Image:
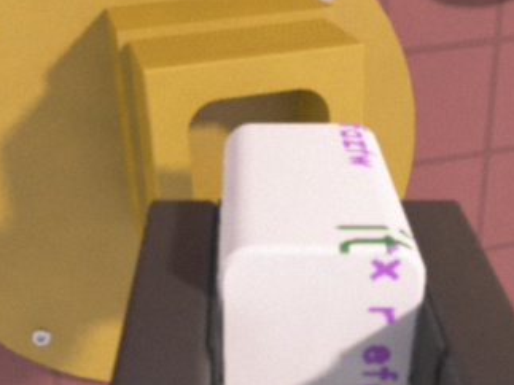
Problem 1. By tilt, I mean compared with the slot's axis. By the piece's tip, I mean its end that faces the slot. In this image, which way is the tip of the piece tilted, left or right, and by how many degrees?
Right, 14 degrees
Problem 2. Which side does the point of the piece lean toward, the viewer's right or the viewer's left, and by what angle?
The viewer's right, 14°
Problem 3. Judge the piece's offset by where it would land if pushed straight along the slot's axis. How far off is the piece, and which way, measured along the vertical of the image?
4.2 mm toward the top
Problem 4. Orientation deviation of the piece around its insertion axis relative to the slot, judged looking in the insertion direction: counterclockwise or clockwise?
clockwise
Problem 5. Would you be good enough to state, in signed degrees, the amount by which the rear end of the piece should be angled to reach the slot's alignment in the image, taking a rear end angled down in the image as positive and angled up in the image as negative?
-2°
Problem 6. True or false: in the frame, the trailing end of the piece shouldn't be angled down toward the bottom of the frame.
True
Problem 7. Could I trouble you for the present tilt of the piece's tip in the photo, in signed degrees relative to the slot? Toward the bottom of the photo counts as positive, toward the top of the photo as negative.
-2°
